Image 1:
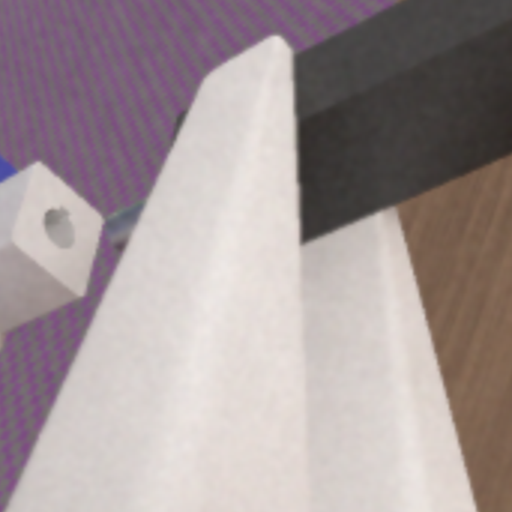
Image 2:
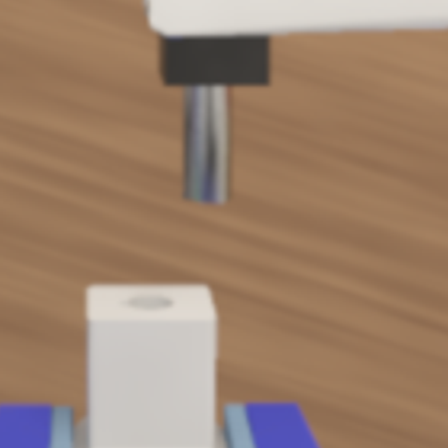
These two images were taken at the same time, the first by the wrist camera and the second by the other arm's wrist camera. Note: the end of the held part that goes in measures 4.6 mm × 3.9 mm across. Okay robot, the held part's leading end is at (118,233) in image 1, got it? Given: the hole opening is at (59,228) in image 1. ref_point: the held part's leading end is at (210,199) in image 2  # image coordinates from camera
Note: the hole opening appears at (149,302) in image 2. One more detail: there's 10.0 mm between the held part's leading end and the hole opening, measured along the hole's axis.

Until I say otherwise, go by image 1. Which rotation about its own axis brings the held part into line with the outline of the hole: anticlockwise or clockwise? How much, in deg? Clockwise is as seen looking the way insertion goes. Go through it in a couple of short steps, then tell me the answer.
Across its tip, its midline runs from (105,221) to (132,245)
Matched to the hole, that would run from (105,221) to (132,245)
So it's rolled about 0°
Final answer: 0°
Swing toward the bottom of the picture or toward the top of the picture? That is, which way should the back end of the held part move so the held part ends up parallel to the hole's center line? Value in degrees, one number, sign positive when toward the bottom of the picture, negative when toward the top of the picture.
-2
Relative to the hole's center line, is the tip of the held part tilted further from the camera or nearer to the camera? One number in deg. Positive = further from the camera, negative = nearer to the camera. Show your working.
Tip at (118,233)
30 mm back along its center line: (385,110)
If it were straight, that would be at (377,100)
The difference has a component of 3.2 px further from the camera
At about 4.68 px/mm, that's 3.2 / 4.68 = 0.7 mm
Its back end leans asin(0.7 / 30) = 1° that way, so its tip points nearer to the camera
Final answer: -1
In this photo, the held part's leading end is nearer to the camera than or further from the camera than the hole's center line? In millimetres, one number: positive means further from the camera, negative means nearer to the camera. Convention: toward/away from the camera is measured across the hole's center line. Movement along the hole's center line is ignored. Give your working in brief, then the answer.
Image 1: tip at (118,233), hole at (59,228)
Image 2: tip at (210,199), hole at (149,302)
Let g be the gap along the axis, d the offset away from image 1's camera, and s the offset downward in image 1
s ≈ 3.1 mm
In image 1 it looks 4.8 mm out along the axis: 0.78 g + 0.63 d - 0.01 s = 4.8
In image 2 it looks 5.6 mm across the axis (right is positive): -0.86 d + 0.52 s = 5.6
Solving: g = 9.9 mm, d = -4.6 mm
Final answer: -4.6
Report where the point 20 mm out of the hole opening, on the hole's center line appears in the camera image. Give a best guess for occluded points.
(205,151)
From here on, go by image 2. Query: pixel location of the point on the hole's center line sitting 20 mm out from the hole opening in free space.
(150,93)
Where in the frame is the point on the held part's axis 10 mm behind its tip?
(211,92)
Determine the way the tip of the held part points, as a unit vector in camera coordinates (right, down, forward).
[0.00, 0.99, 0.11]
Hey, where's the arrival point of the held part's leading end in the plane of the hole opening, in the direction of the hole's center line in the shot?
(209,302)
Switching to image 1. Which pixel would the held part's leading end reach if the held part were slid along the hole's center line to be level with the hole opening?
(47,269)
